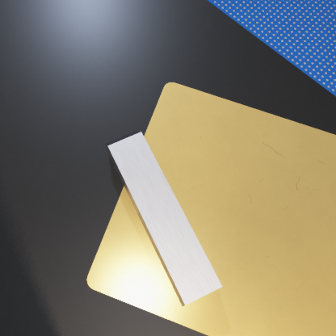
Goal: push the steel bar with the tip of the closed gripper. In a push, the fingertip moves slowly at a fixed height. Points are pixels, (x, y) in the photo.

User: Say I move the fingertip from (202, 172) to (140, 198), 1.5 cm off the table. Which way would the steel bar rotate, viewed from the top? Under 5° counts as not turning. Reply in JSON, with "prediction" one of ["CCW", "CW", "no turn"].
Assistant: {"prediction": "CCW"}
